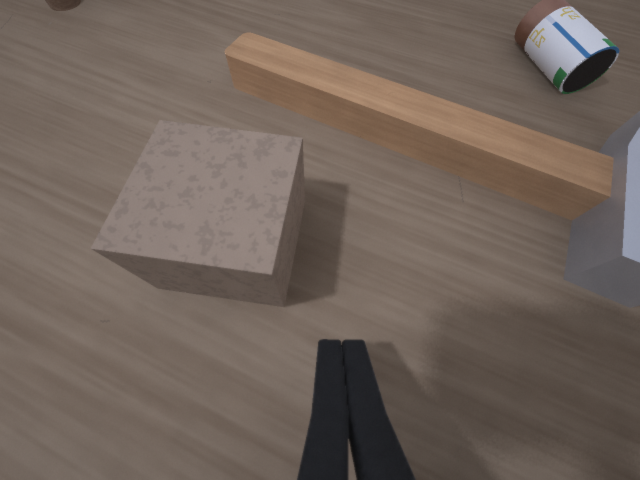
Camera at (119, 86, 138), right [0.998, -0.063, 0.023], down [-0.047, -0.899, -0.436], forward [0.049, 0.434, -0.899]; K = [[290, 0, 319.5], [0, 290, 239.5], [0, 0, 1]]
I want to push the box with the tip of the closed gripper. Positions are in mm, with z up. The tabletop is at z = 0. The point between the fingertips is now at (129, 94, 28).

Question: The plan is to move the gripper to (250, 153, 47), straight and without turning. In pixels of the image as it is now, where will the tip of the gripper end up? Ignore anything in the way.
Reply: (628, 172)

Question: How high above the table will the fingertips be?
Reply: 47 mm

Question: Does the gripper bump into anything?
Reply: No
